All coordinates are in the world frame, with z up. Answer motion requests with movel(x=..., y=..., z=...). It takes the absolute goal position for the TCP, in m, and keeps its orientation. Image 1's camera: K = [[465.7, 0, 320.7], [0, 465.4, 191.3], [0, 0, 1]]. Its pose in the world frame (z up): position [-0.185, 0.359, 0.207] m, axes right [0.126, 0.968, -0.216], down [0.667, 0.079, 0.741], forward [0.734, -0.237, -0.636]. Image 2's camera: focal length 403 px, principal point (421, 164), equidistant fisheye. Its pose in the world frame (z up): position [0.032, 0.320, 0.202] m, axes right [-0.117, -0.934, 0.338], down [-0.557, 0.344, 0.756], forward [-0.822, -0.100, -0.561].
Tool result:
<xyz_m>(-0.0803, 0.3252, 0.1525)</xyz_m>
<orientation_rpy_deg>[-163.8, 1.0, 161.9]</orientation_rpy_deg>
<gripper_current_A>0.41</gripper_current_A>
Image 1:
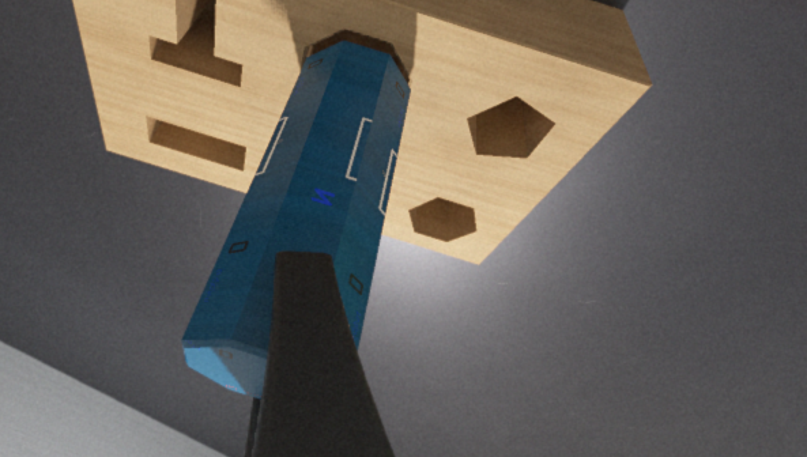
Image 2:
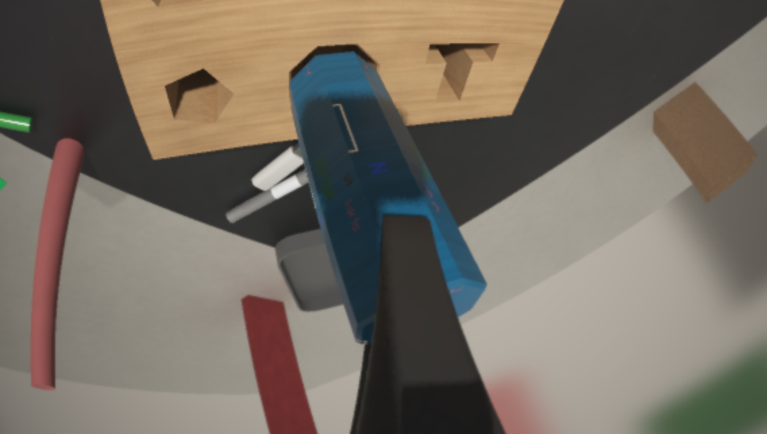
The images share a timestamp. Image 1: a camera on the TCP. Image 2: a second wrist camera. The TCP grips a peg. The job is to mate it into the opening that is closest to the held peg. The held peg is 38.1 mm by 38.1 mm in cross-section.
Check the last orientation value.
[-163.8, 1.0, 161.9]
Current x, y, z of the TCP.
(-0.0803, 0.3252, 0.1525)
